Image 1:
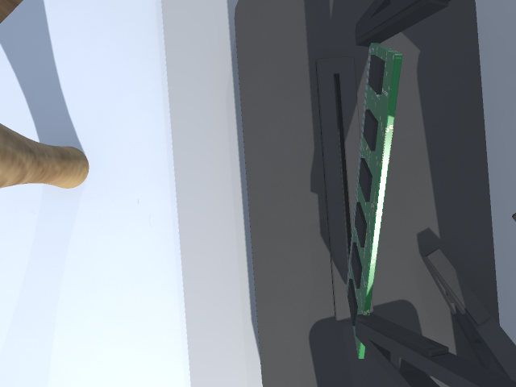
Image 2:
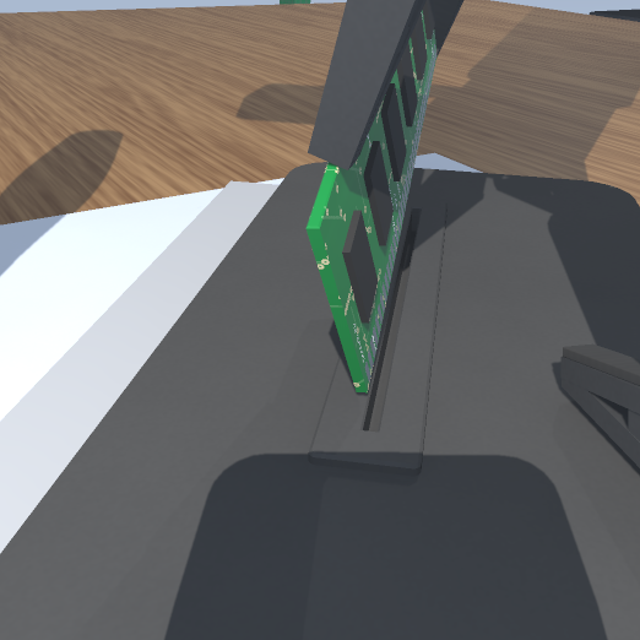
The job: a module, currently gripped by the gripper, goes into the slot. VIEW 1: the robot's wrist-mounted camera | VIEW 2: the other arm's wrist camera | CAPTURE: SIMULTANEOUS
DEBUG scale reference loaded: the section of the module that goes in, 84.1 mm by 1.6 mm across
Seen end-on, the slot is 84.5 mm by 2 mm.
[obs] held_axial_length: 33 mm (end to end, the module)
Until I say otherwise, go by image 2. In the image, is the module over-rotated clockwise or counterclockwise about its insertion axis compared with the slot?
clockwise
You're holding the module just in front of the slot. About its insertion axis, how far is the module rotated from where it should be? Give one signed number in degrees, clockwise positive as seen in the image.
+4°
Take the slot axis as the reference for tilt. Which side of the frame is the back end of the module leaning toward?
Left
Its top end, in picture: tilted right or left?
left
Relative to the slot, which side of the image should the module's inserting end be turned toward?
Left
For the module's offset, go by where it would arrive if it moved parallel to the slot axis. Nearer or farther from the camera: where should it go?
nearer
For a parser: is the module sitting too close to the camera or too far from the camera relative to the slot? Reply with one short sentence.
It is too far from the camera.
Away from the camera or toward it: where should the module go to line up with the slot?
Toward it
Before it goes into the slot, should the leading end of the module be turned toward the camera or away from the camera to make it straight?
toward
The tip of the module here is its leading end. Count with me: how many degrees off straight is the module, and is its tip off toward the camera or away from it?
24 degrees, away from the camera.
